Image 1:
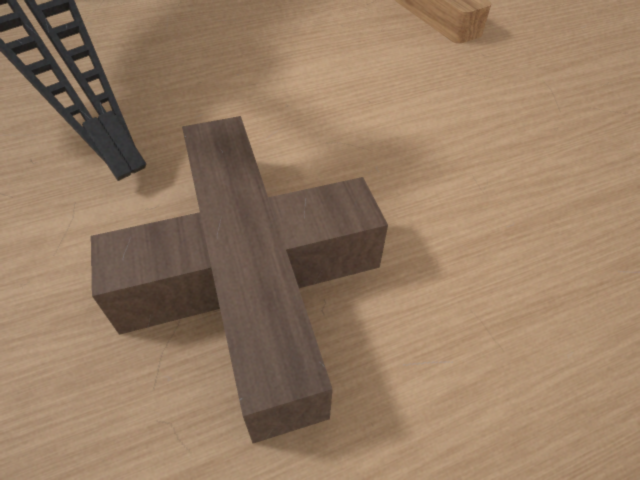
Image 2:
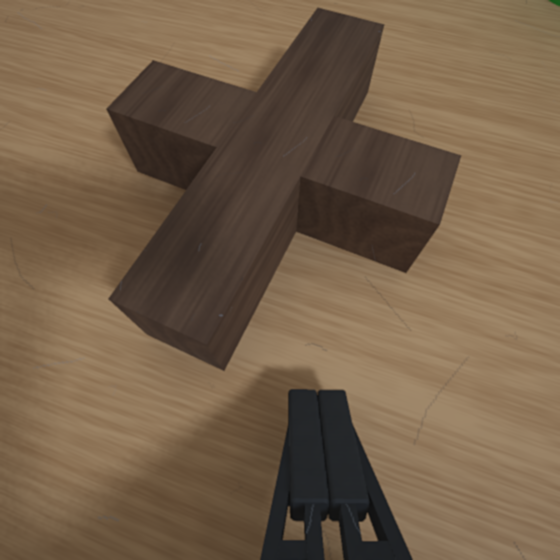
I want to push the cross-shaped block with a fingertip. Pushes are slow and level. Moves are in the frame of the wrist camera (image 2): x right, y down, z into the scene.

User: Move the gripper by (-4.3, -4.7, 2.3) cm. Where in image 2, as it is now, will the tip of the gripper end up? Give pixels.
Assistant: (181, 237)

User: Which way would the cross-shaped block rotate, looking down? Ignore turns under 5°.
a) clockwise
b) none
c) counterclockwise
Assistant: a
